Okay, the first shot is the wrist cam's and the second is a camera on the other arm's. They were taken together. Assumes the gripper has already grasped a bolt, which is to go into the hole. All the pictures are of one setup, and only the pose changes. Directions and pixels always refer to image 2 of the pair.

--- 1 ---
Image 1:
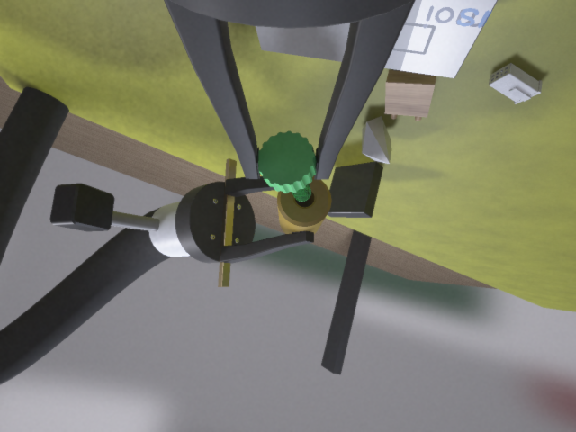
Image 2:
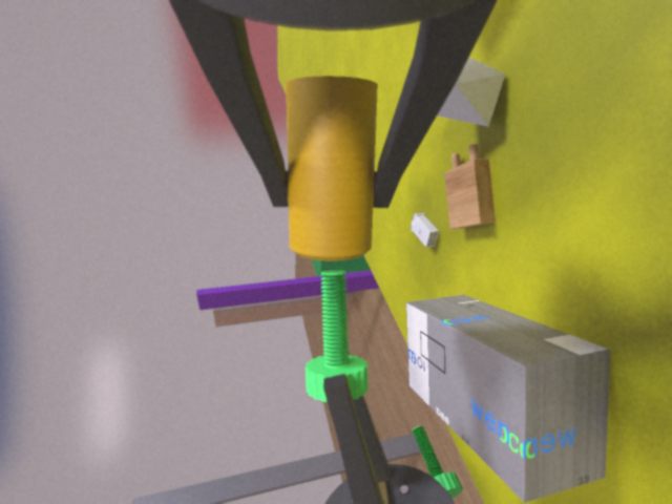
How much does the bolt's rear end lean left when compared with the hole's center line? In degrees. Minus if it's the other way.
-2.5

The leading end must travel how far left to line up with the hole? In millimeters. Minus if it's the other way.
+0.2

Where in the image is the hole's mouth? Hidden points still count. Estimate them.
(333, 250)

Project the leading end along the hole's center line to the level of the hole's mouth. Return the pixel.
(333, 251)

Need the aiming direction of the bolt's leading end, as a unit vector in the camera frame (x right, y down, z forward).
[-0.03, -1.00, -0.05]

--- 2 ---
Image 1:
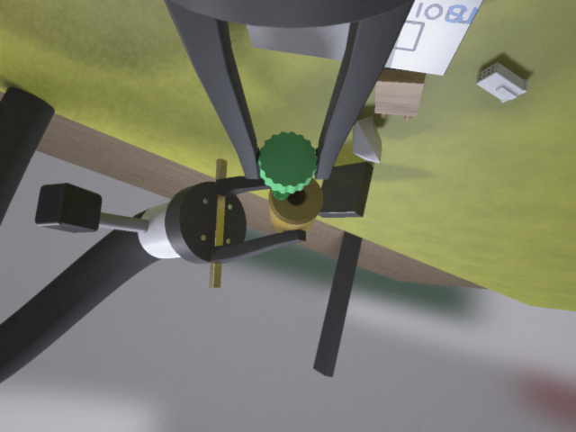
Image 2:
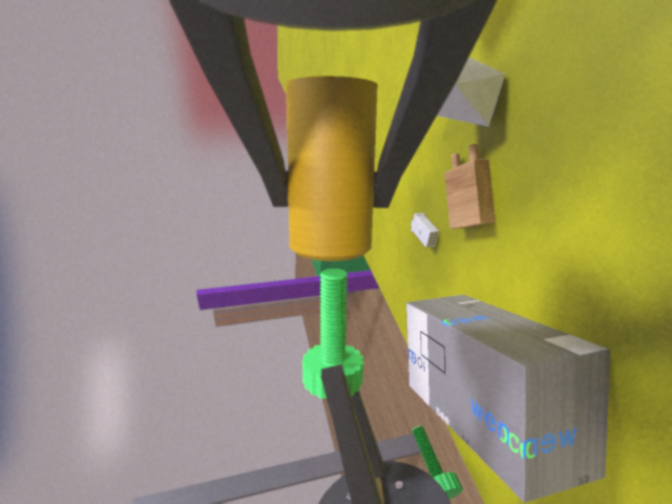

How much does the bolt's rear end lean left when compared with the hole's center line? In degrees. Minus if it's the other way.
0.0

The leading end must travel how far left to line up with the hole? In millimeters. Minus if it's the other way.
+0.4

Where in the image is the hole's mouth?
(333, 250)

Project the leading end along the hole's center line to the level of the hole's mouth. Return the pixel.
(334, 256)

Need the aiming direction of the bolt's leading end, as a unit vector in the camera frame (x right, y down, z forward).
[0.01, -0.95, -0.31]

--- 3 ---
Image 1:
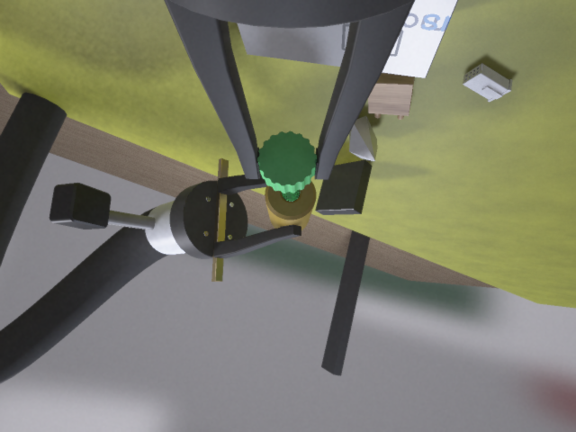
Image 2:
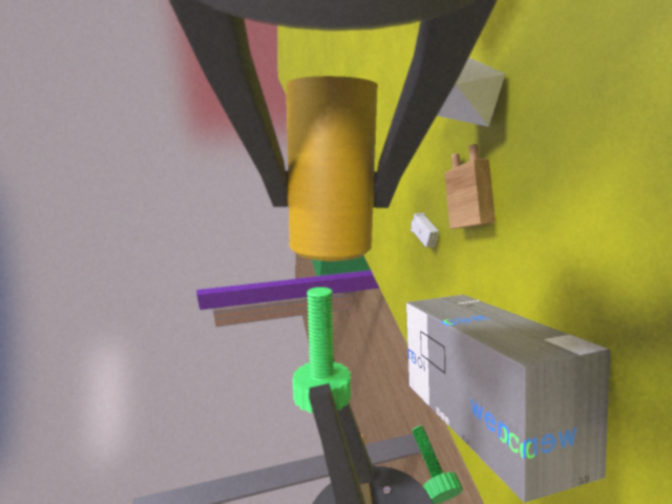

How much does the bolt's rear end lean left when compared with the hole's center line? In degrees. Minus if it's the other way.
-1.5

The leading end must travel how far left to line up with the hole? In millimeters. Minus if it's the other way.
-6.2

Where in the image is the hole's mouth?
(333, 250)

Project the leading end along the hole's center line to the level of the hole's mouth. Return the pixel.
(319, 250)

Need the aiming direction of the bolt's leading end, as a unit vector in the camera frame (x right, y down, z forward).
[-0.02, -0.98, -0.21]

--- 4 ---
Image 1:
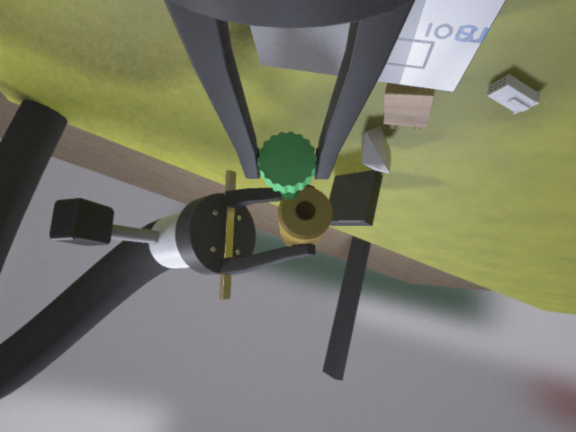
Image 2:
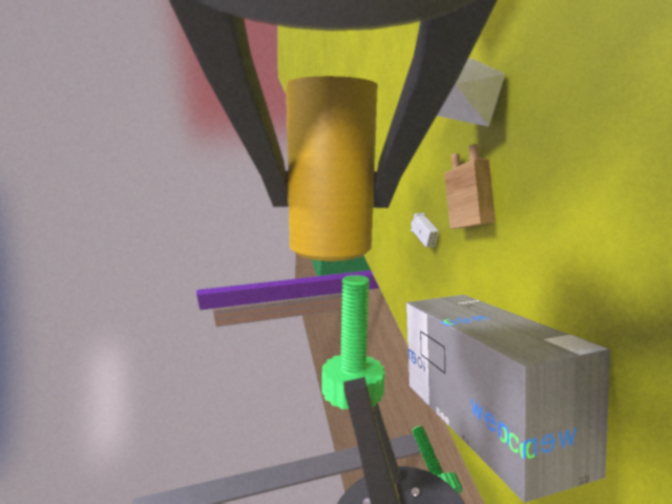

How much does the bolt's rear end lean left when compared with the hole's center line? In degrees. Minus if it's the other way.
-0.1

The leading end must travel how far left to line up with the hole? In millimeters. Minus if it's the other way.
+10.2

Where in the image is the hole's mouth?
(333, 250)

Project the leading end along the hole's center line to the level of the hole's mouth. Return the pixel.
(356, 257)

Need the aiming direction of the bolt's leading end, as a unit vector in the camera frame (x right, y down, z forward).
[0.01, -0.97, -0.23]

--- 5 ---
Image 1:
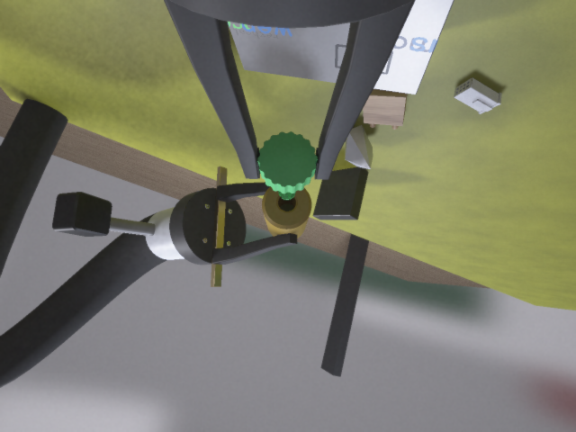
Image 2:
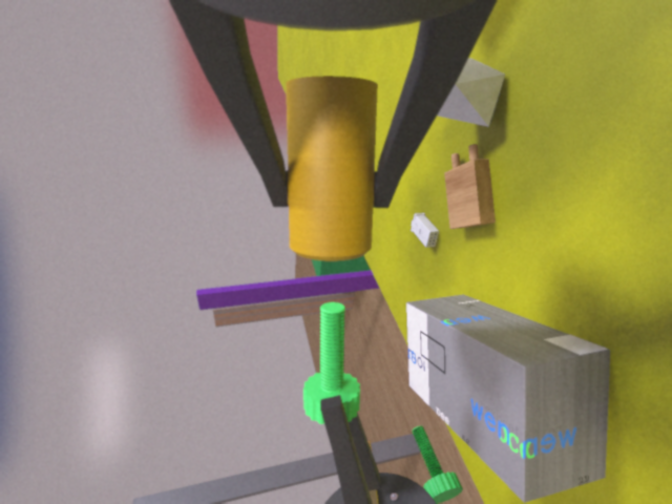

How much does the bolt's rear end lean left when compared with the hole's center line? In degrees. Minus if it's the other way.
0.0

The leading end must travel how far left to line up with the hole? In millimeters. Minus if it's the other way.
0.0

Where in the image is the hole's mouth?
(333, 250)

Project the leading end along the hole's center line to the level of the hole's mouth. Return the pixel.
(333, 250)

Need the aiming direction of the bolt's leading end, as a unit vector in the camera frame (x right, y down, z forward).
[0.01, -0.97, -0.26]

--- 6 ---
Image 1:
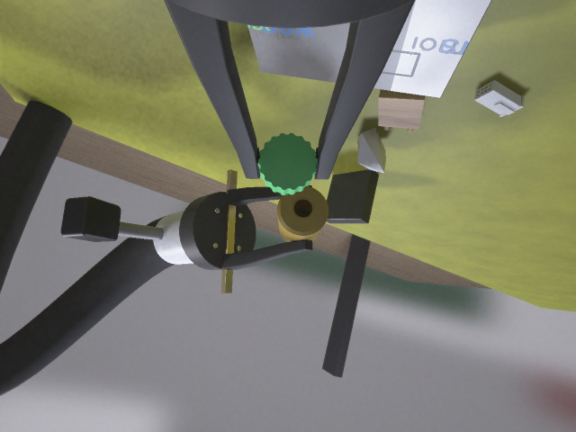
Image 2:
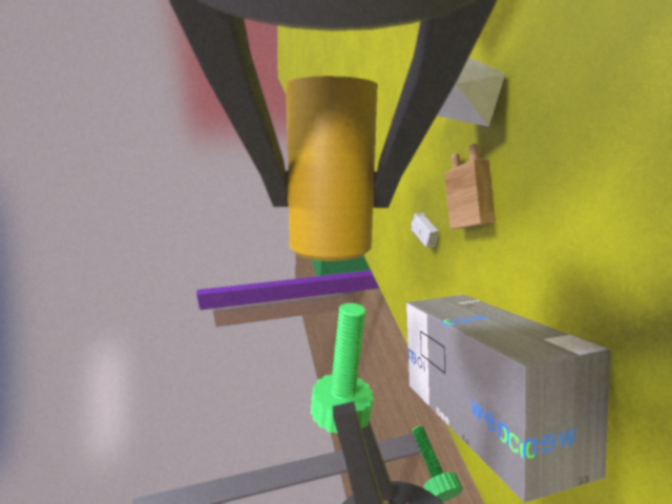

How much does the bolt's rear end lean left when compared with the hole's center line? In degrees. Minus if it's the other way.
+4.6

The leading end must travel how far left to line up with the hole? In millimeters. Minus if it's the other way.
+9.1

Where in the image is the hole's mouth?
(333, 250)

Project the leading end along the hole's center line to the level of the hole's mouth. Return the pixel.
(353, 259)

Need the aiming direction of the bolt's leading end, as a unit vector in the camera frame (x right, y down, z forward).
[0.09, -0.95, -0.29]
